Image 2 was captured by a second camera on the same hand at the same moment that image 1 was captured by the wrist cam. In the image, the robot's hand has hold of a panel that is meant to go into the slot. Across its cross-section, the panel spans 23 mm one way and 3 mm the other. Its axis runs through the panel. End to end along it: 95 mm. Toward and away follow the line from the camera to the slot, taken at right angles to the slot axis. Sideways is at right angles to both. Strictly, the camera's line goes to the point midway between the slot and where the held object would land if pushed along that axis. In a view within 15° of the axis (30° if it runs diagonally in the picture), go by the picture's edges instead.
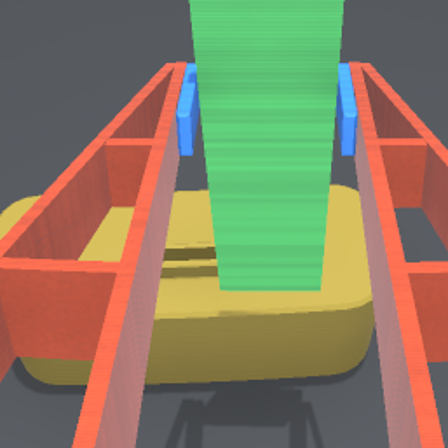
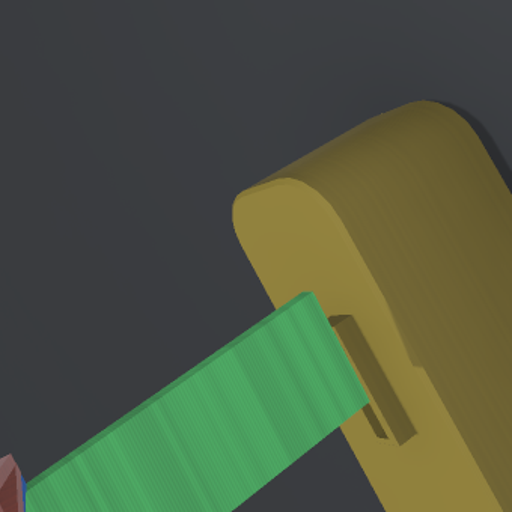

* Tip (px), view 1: (270, 285)
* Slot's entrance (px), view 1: (209, 253)
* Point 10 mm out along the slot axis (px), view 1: (207, 231)
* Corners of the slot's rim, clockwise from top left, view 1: (161, 248), (256, 244), (257, 257), (161, 261)
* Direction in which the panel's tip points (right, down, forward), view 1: [0.00, 0.68, 0.73]
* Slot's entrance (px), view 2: (354, 386)
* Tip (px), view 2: (336, 345)
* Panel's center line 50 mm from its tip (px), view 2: (125, 502)
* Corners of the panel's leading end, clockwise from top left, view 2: (303, 291), (313, 291), (370, 400), (359, 398)
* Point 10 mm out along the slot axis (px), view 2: (319, 411)
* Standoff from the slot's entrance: 8.1 mm
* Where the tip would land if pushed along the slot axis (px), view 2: (367, 324)
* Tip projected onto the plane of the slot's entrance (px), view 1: (269, 302)
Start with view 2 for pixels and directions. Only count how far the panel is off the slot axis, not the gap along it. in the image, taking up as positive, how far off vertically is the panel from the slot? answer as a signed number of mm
+7.8 mm
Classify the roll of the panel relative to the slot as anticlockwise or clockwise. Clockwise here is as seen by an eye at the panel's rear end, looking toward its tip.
Clockwise
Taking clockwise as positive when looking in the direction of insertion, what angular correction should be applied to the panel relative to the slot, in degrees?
-4°
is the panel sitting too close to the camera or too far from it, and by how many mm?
too close to the camera, 18.6 mm
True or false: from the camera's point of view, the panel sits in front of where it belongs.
True
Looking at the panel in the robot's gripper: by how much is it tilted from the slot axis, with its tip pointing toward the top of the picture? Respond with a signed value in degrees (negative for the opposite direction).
1
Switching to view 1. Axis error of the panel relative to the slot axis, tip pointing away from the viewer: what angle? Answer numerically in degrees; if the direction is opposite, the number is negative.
0
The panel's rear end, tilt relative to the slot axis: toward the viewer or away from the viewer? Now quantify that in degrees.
0°
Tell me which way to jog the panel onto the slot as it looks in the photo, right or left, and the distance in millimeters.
Left, 14.3 millimeters
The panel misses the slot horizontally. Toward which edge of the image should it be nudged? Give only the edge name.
left
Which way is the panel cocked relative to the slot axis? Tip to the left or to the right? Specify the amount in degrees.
Right, 1°
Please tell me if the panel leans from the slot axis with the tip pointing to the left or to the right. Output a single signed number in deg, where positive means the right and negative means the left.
1
